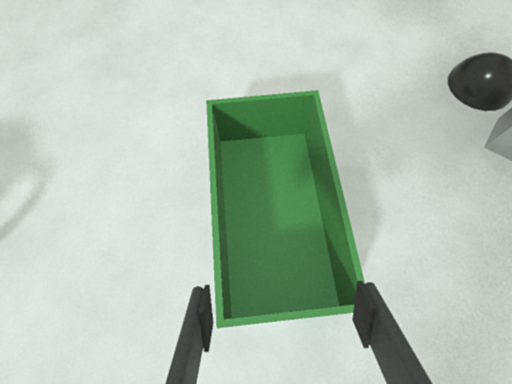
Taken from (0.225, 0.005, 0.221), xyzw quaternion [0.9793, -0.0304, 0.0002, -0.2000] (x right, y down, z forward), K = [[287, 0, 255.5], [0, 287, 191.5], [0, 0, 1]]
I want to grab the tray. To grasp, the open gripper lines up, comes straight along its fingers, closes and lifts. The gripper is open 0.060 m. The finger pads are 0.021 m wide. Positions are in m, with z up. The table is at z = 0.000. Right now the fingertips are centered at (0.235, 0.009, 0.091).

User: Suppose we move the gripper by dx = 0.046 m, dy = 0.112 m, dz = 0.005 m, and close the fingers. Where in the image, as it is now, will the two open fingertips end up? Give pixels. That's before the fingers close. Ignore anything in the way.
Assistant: (293, 84) and (400, 81)

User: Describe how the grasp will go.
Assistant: The fingers miss it, and close on air.
